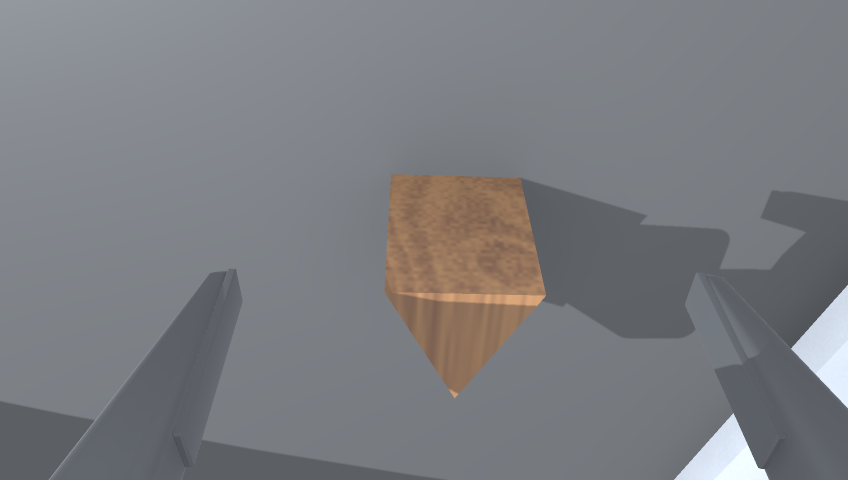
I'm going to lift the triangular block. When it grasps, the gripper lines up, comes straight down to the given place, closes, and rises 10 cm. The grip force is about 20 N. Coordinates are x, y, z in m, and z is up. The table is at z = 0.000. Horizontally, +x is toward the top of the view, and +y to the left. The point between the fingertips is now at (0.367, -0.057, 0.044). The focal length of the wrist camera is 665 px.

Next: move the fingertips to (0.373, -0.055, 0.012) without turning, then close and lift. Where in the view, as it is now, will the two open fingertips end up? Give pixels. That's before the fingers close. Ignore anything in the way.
(256, 162) and (641, 166)

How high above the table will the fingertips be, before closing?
0.012 m

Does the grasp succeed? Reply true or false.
false
